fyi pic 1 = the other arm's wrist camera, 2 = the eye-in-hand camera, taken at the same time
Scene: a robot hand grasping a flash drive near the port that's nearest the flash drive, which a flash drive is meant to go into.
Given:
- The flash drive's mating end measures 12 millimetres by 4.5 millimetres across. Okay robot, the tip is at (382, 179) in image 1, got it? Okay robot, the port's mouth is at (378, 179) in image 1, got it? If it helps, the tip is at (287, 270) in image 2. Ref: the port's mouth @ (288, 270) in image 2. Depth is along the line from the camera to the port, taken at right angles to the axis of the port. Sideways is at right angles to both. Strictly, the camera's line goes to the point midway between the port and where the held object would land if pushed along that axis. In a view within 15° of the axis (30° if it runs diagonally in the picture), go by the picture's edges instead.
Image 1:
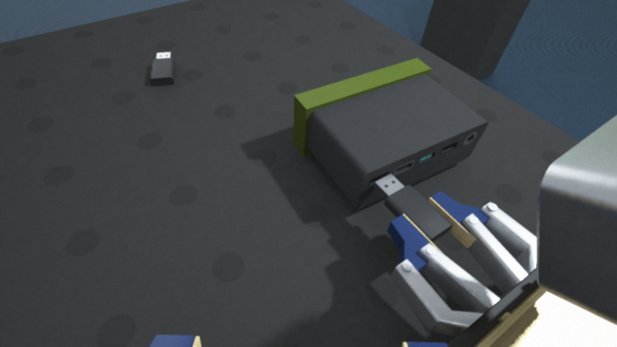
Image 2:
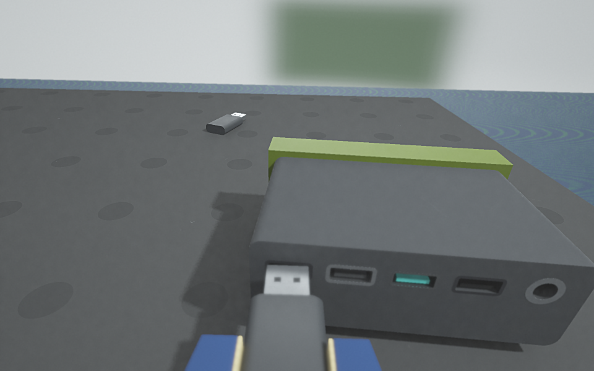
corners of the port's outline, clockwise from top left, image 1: (370, 180), (388, 172), (386, 178), (369, 185)
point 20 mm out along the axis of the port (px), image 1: (401, 204)
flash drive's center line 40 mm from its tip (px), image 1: (435, 232)
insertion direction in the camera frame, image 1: [-0.50, -0.67, 0.55]
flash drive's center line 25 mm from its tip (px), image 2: (285, 351)
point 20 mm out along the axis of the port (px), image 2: (281, 327)
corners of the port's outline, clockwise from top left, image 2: (268, 262), (309, 265), (308, 277), (268, 274)
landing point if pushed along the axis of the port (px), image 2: (288, 264)
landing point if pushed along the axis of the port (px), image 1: (379, 176)
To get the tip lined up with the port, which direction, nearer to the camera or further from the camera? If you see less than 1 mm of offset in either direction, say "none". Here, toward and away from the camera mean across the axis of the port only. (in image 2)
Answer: further
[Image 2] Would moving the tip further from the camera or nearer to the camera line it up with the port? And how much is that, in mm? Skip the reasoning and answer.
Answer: further, 2.2 mm
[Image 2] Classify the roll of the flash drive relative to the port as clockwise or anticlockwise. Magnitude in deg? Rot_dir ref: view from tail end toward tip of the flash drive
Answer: 0.0 deg
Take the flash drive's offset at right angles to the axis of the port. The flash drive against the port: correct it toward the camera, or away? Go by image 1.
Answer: away
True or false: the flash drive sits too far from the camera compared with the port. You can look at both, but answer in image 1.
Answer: False
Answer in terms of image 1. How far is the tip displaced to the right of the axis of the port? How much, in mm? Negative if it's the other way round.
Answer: 1.2
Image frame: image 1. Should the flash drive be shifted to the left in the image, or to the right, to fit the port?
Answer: It should be shifted to the left.
